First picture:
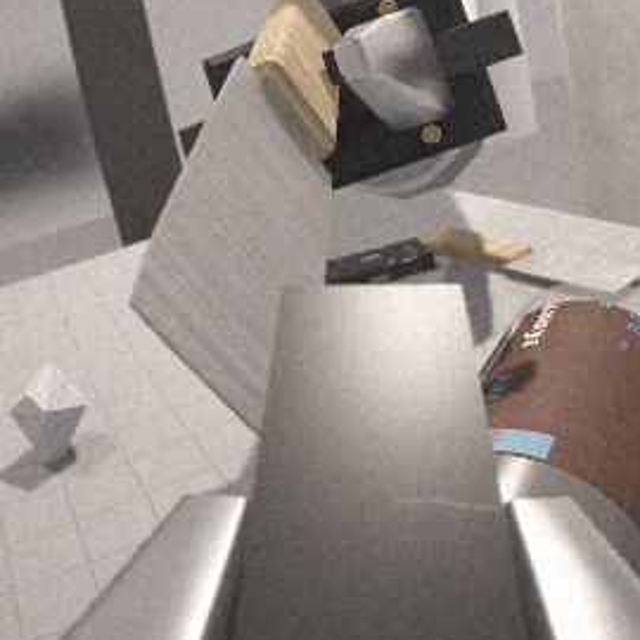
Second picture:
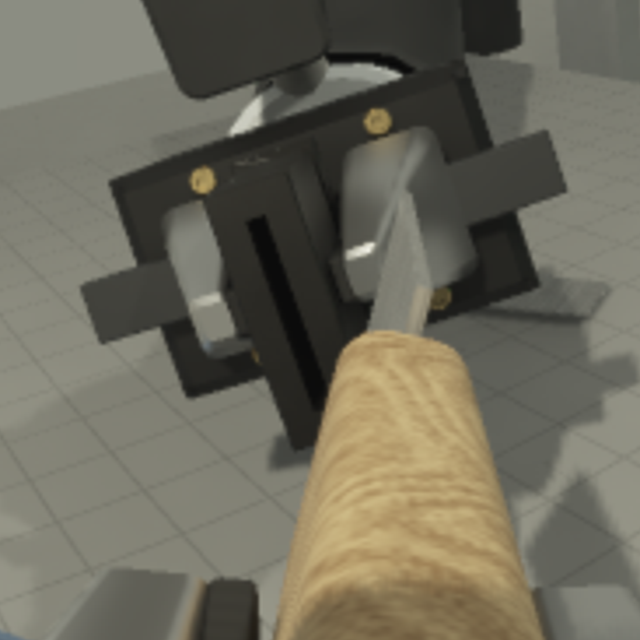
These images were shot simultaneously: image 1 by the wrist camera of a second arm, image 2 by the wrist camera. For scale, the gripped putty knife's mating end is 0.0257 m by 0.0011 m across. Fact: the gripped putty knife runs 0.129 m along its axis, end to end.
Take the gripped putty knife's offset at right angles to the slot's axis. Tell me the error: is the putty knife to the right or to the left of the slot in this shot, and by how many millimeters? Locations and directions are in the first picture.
To the left, 13.1 millimeters
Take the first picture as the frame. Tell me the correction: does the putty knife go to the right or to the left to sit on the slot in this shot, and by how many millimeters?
To the right, 13.1 millimeters
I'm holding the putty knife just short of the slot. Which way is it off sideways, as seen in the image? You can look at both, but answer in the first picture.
Left.
